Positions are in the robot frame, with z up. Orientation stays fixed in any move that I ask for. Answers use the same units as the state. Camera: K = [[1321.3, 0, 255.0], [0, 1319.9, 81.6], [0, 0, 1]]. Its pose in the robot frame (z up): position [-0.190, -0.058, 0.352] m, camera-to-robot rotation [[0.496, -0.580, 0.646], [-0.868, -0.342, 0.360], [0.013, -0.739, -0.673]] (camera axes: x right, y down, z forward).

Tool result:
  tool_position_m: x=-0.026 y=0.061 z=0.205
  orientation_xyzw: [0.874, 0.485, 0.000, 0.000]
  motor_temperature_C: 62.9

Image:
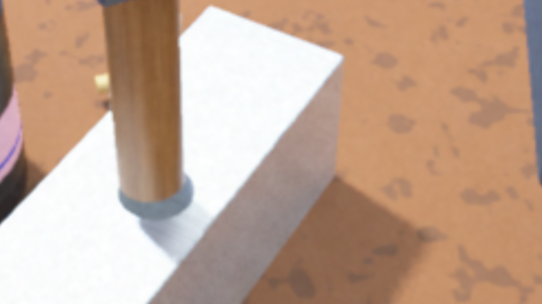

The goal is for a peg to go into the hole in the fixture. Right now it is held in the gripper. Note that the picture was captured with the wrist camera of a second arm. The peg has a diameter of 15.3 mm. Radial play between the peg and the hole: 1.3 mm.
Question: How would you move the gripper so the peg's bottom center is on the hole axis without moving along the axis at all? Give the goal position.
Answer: x=-0.023 y=0.062 z=0.205

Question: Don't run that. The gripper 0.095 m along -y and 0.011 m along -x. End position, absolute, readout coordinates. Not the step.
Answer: x=-0.037 y=-0.034 z=0.205

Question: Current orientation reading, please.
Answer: [0.874, 0.485, 0.000, 0.000]
